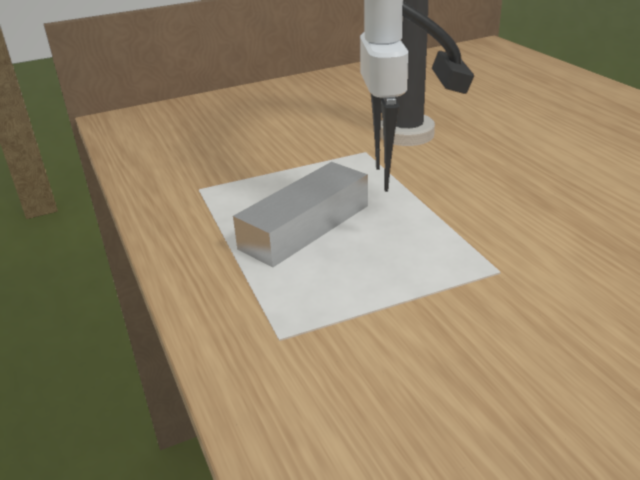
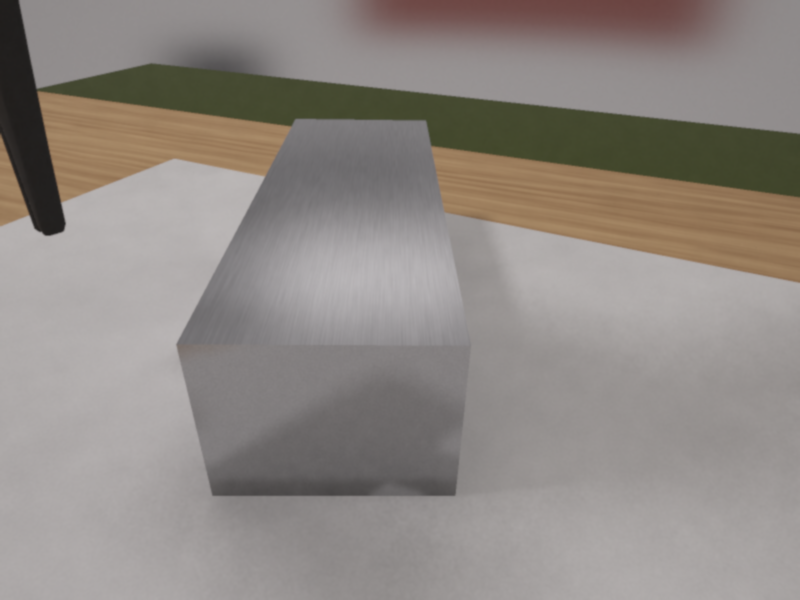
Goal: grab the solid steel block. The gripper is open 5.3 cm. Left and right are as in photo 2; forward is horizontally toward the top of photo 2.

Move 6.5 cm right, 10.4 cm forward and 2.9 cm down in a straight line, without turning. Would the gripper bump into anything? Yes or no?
Yes
